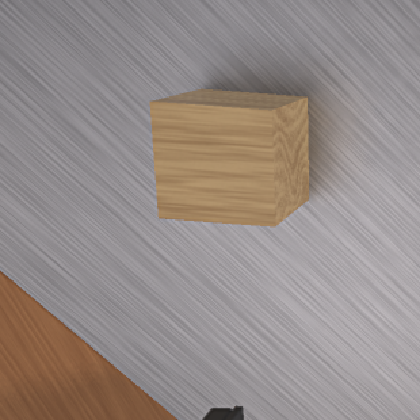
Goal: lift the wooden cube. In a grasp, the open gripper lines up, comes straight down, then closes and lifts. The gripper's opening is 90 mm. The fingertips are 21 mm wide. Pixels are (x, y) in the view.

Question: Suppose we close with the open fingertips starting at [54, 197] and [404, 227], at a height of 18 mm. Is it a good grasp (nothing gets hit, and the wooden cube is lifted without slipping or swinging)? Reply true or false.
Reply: true
